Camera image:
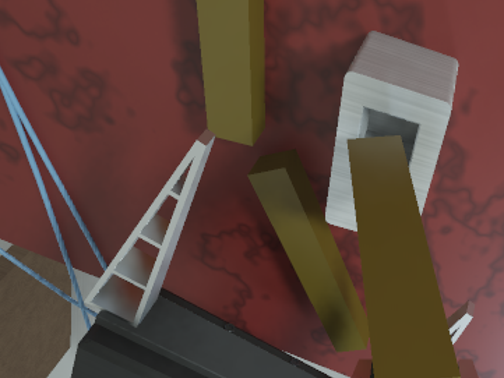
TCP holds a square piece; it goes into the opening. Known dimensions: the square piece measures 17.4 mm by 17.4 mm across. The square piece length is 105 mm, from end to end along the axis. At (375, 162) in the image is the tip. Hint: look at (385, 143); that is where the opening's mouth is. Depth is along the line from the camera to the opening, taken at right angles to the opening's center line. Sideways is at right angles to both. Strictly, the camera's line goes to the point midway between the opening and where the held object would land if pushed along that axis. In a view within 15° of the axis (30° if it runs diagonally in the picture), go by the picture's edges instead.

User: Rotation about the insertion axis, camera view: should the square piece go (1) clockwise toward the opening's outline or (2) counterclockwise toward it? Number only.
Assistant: 1

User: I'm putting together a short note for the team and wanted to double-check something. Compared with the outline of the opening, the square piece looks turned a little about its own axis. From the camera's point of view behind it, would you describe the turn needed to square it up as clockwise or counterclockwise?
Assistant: Clockwise

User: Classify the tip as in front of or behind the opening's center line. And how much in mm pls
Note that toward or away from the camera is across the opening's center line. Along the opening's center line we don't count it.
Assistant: Behind, 2.7 mm

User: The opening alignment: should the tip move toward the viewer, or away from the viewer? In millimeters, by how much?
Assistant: Toward, 2.7 mm

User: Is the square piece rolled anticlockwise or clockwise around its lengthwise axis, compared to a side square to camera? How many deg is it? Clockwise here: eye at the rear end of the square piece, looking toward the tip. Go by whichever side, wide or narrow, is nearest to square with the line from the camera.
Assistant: Clockwise, 5.0°

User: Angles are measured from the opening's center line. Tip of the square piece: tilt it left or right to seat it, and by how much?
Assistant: Right by 13.7°

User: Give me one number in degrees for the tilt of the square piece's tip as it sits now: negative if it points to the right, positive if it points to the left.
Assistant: +13.7°

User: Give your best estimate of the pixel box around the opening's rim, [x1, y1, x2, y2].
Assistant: [354, 107, 419, 176]

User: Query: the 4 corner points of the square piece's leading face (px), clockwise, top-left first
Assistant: (346, 139), (400, 135), (402, 184), (352, 188)

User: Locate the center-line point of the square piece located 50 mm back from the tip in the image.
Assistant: (391, 252)

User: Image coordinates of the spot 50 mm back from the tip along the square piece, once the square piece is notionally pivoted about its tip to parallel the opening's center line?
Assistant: (347, 247)

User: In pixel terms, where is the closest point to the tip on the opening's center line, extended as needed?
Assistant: (381, 156)
